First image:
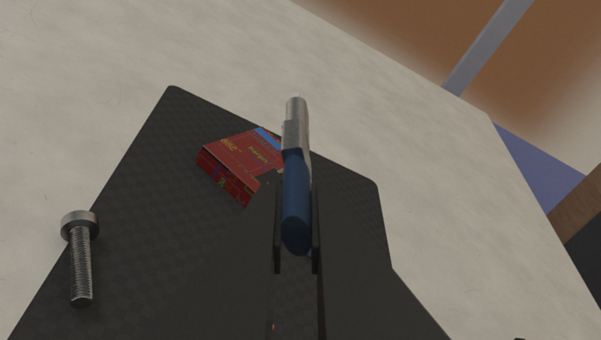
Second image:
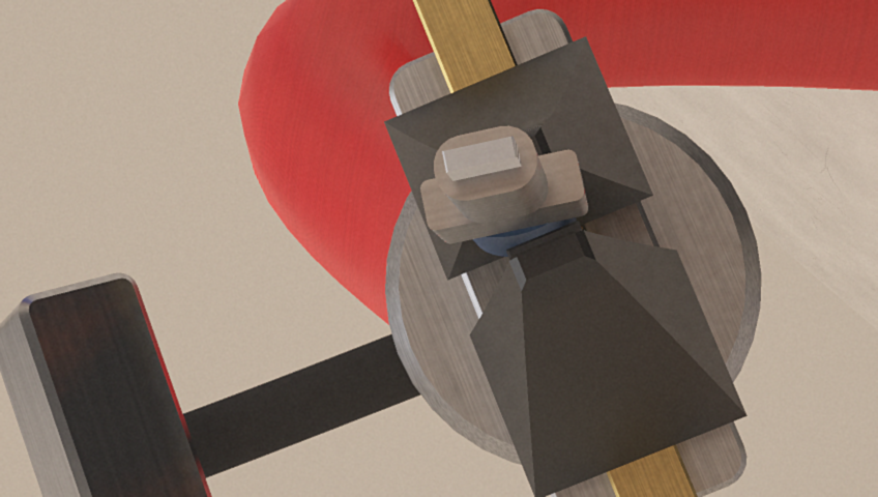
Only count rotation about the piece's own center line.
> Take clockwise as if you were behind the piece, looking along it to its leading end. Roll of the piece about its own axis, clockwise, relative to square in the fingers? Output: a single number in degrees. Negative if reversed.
-11
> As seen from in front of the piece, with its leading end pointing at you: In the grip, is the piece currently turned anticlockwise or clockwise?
clockwise
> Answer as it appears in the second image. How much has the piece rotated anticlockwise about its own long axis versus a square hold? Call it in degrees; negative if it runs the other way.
-11
